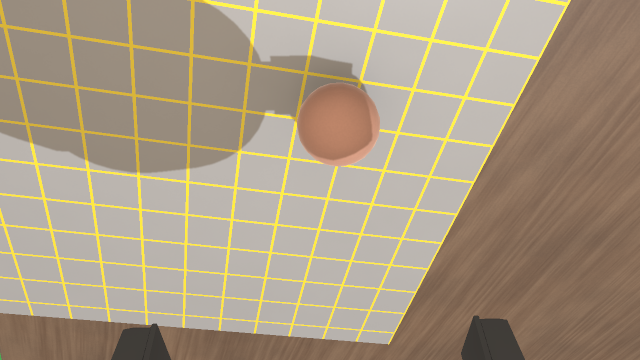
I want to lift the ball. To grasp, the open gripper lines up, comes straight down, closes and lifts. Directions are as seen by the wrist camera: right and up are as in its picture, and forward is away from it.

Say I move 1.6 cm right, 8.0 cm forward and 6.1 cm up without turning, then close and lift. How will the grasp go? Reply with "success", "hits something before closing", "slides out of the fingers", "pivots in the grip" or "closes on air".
success
